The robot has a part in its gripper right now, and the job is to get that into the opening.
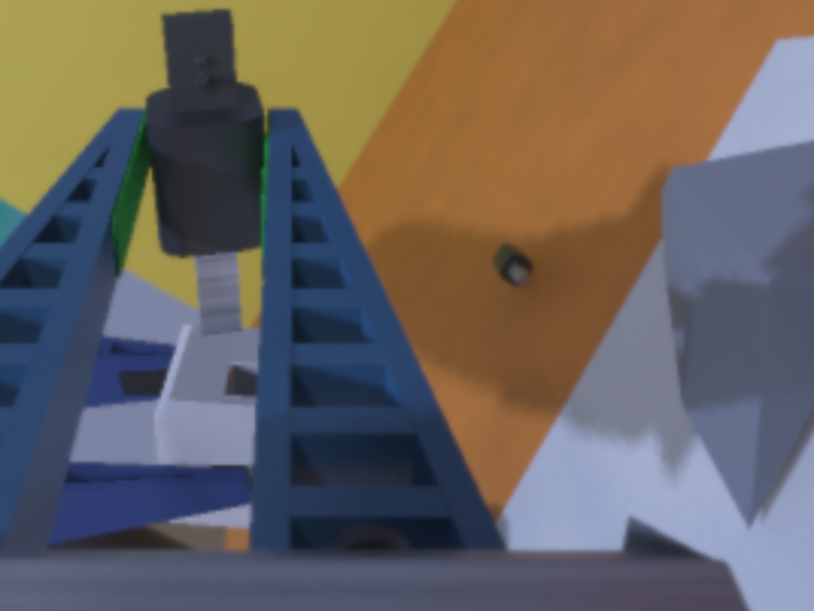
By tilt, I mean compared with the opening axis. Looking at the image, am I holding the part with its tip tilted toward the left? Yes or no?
No

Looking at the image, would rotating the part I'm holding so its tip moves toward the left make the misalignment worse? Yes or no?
No

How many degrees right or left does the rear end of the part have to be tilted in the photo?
1.8° right.

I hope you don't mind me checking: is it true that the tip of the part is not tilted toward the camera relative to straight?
No

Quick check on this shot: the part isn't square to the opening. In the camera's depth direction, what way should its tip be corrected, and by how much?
Away from the camera, 2.6°

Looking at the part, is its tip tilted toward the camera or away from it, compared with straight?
toward

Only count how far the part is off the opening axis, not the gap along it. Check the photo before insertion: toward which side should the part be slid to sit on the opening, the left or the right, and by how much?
The right, 4.4 mm

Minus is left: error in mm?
-4.4 mm

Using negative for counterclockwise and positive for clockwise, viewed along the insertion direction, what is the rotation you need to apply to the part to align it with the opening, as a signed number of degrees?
+14.8°

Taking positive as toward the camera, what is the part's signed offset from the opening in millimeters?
-5.2 mm

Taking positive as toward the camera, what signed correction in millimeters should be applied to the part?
+5.2 mm

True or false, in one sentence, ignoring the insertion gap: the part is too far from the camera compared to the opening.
True, it is too far from the camera.
